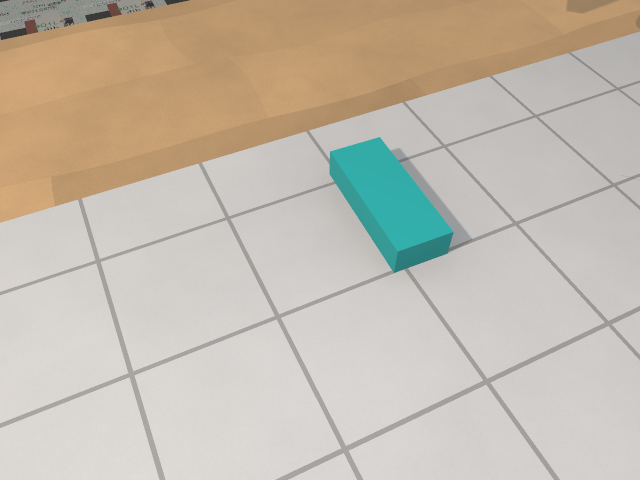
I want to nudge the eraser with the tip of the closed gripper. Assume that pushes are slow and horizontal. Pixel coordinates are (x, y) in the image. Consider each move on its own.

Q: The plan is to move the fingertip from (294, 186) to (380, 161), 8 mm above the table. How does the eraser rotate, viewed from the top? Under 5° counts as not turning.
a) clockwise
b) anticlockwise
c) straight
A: a

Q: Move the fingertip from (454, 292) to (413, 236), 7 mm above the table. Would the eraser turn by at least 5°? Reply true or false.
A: false

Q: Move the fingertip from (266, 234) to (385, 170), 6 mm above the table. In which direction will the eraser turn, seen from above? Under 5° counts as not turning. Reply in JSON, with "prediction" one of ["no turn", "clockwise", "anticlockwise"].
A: {"prediction": "clockwise"}

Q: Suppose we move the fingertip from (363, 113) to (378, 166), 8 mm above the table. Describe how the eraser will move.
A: It slides along with almost no turn.

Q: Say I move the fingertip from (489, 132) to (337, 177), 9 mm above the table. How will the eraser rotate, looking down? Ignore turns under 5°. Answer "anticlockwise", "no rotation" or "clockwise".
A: anticlockwise

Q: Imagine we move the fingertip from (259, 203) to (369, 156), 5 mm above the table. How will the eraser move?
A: It slides, and turns clockwise by about 35° (seen from above).

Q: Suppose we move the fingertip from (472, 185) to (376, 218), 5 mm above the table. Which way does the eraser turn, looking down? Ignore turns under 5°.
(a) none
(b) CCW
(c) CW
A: c

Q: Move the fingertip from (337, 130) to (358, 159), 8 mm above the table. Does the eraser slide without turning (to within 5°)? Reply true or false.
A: true

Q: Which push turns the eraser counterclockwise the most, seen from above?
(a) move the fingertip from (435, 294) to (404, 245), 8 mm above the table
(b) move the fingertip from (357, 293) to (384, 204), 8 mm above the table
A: (b)

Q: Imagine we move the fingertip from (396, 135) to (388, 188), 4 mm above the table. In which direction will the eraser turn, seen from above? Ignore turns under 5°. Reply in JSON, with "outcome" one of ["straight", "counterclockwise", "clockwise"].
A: {"outcome": "counterclockwise"}

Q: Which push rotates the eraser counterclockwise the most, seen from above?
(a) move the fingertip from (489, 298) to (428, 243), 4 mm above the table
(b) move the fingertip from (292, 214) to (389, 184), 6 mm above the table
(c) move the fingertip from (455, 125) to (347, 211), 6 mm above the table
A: (c)

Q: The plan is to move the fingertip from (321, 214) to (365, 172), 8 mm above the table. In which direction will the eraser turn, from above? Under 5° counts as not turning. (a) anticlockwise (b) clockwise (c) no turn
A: b
